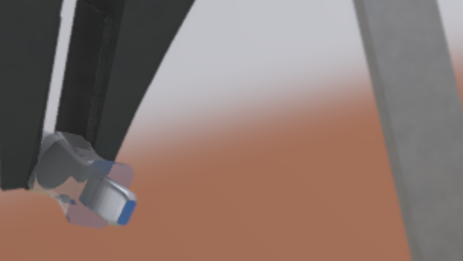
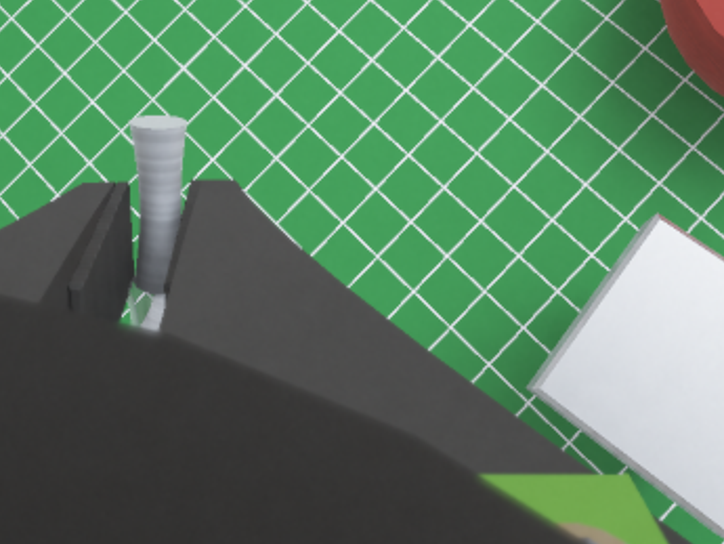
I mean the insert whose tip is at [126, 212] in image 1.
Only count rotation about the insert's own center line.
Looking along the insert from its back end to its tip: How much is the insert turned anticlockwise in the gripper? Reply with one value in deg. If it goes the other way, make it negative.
18
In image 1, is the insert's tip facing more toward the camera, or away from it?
toward
